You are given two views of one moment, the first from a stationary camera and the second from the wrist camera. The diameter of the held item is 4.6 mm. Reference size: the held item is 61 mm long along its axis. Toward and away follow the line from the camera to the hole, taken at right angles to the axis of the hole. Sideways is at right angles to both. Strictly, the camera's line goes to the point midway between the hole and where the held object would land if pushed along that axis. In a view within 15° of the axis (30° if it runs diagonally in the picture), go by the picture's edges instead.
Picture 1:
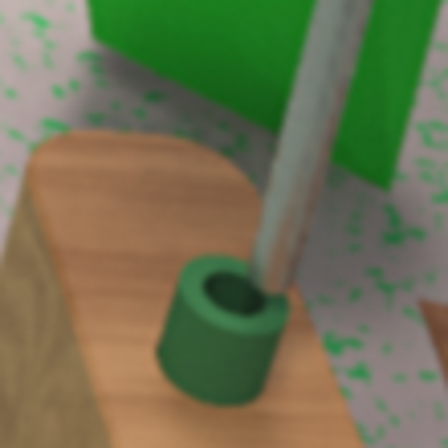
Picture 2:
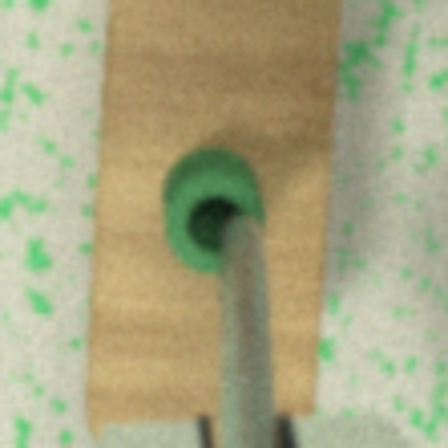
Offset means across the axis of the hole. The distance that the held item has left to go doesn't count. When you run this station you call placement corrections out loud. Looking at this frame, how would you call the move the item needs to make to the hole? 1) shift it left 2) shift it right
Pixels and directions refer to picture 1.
1
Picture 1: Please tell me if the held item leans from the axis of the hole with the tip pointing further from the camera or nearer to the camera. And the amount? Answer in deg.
3° further
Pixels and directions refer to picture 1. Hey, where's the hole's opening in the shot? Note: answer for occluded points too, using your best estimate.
(234, 293)
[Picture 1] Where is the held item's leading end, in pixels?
(269, 275)
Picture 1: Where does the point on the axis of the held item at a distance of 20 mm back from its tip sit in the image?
(313, 114)
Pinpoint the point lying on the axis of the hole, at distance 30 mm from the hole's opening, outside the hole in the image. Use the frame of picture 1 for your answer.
(316, 46)
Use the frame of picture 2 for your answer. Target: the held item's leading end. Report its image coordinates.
(243, 237)
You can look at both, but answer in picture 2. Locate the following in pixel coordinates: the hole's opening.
(215, 224)
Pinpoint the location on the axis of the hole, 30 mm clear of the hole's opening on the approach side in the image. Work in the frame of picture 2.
(234, 338)
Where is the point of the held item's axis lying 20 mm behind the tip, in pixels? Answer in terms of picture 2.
(245, 316)
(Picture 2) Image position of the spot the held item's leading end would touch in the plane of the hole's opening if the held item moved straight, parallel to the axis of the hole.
(241, 228)
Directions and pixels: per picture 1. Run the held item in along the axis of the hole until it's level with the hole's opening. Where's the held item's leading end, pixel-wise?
(262, 297)
